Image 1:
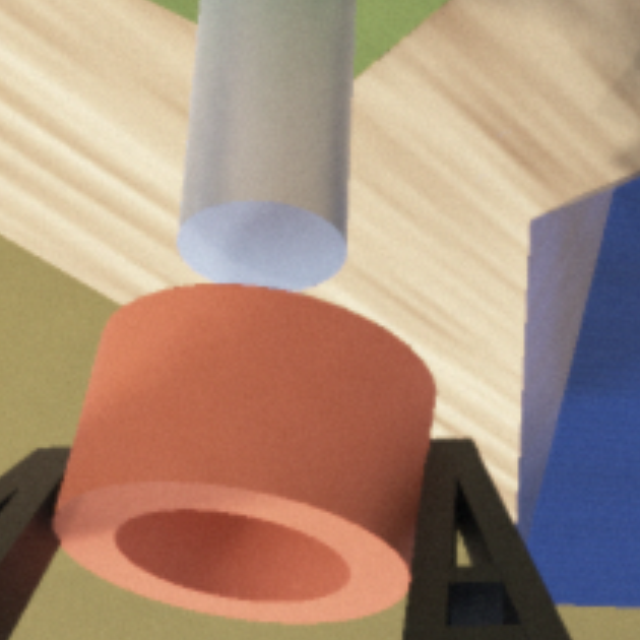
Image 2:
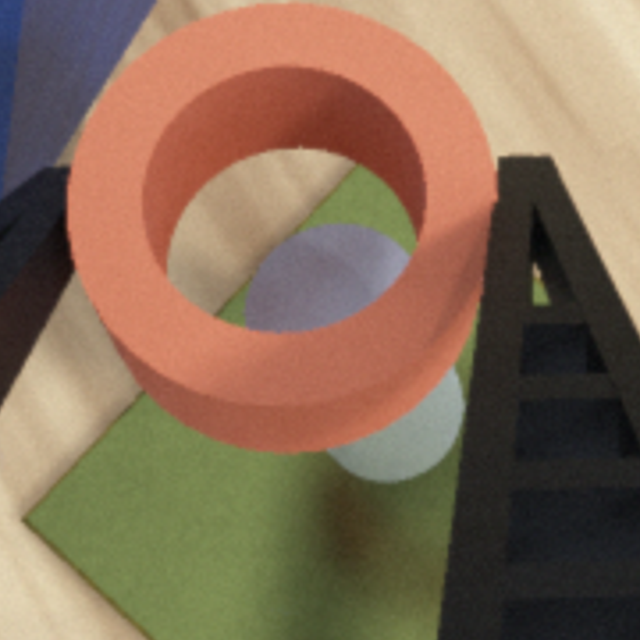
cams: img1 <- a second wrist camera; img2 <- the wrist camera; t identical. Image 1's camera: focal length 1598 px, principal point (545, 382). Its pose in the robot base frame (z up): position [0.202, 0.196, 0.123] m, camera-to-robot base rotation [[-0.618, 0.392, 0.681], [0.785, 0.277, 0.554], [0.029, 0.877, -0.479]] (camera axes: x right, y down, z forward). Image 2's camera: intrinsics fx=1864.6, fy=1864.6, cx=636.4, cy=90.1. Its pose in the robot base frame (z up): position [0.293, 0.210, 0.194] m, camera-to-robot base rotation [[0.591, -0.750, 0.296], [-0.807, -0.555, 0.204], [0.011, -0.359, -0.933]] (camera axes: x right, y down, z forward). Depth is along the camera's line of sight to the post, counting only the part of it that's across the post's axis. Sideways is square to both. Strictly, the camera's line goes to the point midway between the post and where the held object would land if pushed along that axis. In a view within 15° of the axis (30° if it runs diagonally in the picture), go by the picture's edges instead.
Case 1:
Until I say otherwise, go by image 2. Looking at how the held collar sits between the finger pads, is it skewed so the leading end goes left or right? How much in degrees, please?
7.1° left
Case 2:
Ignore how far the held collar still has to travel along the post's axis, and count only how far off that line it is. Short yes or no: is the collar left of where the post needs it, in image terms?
Yes
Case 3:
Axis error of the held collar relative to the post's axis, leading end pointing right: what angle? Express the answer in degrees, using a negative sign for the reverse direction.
-6.1
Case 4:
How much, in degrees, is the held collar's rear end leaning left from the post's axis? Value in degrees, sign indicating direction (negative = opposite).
-6.1
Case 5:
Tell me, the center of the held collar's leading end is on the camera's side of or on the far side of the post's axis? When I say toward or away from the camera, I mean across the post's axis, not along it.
Far side
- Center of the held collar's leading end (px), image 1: (271, 371)
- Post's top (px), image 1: (262, 249)
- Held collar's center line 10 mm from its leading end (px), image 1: (250, 476)
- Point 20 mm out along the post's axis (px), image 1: (249, 450)
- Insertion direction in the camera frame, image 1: [-0.03, -0.88, 0.48]
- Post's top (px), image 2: (335, 310)
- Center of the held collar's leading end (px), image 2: (294, 265)
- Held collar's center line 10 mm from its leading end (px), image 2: (289, 227)
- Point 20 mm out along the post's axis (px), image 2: (297, 241)
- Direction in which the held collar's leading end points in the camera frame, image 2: [-0.14, 0.36, 0.92]
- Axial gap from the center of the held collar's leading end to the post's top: 12.3 mm
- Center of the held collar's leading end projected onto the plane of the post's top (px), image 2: (318, 306)
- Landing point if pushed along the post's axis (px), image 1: (279, 250)
